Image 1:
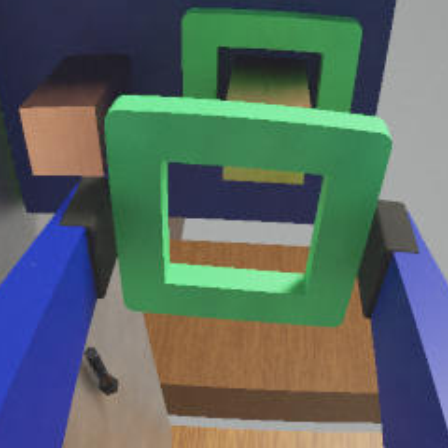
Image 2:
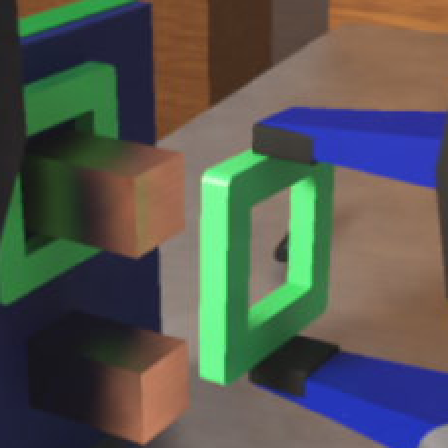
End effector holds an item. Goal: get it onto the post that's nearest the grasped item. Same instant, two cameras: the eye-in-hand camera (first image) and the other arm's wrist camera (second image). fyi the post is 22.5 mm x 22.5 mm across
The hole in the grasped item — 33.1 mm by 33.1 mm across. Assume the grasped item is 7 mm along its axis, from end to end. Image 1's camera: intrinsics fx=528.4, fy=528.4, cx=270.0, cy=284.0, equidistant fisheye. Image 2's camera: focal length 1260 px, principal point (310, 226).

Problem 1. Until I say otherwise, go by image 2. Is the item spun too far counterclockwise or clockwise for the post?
Clockwise
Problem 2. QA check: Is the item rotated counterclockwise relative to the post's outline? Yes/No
No
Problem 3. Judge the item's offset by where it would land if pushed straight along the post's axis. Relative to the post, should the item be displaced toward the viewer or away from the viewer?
Toward the viewer
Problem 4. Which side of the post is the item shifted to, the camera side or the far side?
The far side, 2.3 mm.
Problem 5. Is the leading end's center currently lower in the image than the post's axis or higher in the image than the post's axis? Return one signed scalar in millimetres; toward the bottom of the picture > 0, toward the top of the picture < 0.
4.3
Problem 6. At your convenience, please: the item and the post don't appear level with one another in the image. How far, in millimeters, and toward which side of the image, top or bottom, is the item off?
Toward the bottom, 4.3 mm
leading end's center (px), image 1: (241, 214)
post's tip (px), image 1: (265, 147)
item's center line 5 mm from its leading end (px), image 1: (240, 227)
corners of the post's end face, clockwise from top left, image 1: (224, 108), (311, 113), (303, 184), (223, 179)
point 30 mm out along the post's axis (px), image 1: (263, 213)
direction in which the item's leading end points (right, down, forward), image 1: [0.01, -0.70, 0.72]
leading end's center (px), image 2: (258, 244)
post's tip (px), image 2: (160, 204)
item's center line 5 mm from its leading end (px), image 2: (275, 248)
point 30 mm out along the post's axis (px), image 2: (257, 227)
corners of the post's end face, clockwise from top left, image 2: (134, 177), (182, 152), (184, 229), (137, 258)
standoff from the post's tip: 30.4 mm
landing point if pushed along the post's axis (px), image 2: (160, 221)
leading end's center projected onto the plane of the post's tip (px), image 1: (247, 146)
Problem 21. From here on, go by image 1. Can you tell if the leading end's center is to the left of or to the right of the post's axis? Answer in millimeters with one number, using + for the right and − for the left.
-4.9
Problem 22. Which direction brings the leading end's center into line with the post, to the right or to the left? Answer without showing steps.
right
